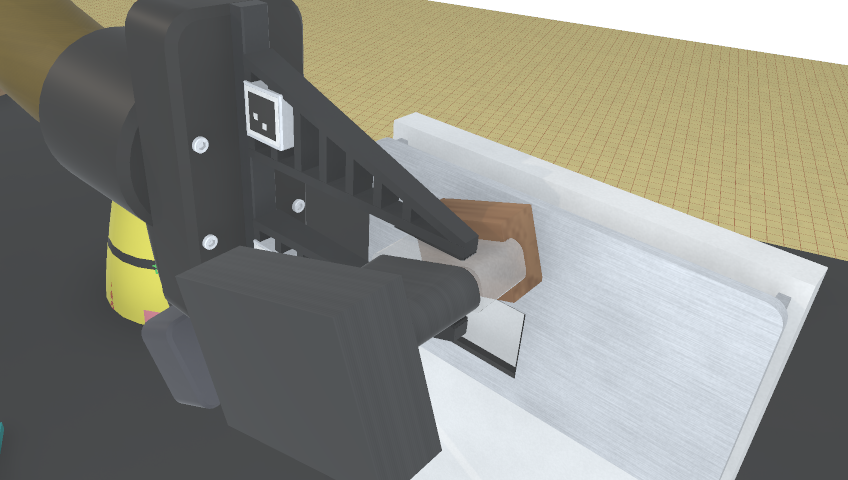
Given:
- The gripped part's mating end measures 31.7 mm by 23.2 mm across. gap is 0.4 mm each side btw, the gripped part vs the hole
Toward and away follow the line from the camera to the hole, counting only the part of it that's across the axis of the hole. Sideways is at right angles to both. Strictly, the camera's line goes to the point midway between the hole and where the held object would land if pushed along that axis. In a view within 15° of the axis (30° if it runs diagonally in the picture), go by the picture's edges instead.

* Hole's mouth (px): (475,322)
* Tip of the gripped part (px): (493,236)
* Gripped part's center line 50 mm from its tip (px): (374,313)
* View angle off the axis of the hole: 48°
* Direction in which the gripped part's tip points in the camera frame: [0.65, -0.38, 0.65]
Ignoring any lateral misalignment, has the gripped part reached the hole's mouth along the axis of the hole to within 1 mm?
Yes
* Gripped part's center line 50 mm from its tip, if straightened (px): (375,309)
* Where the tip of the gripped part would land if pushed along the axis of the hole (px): (494,235)
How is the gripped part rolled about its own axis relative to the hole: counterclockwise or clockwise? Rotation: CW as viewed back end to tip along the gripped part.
Counterclockwise
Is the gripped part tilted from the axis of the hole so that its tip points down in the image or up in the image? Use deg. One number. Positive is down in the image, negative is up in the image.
-1
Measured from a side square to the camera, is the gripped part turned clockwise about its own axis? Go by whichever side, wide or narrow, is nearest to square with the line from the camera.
Yes
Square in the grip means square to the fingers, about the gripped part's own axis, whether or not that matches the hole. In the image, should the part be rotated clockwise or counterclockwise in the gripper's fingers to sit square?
clockwise
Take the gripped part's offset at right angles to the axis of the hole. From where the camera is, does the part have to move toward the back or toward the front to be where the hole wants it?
back
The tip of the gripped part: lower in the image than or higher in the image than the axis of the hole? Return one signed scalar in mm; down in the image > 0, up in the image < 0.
-19
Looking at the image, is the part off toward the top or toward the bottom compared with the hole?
It's off toward the top of the image.
